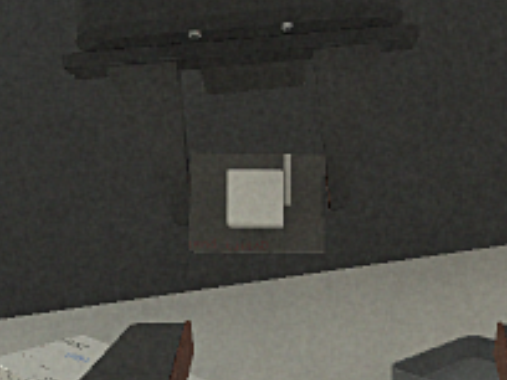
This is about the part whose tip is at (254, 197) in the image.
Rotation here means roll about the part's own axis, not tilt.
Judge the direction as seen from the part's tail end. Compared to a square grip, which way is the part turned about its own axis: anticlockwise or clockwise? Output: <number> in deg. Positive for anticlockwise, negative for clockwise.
6.7

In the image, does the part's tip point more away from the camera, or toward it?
Toward
